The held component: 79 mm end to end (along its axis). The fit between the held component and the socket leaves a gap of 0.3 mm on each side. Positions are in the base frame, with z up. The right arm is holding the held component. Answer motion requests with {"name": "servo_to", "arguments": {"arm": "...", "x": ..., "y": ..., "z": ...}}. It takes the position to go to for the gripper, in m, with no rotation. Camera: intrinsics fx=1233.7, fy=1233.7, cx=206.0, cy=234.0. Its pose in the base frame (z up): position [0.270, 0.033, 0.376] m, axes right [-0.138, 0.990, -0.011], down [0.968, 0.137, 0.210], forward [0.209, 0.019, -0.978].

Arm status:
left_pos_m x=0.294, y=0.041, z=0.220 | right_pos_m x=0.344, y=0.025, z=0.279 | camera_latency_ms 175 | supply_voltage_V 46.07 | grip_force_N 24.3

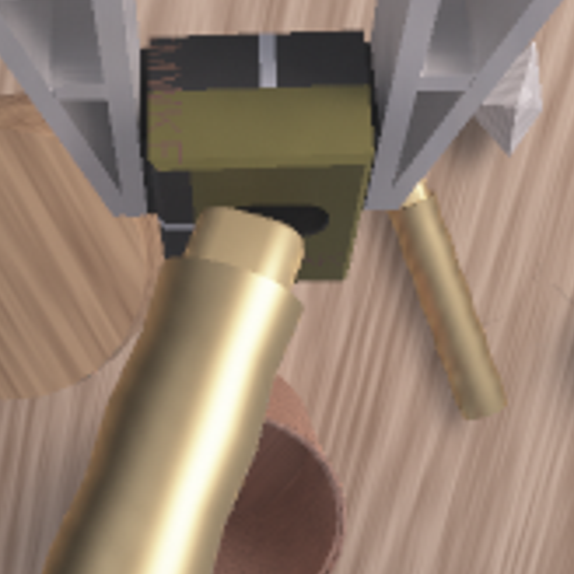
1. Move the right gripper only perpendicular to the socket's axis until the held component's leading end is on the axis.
{"name": "servo_to", "arguments": {"arm": "right", "x": 0.348, "y": 0.028, "z": 0.272}}
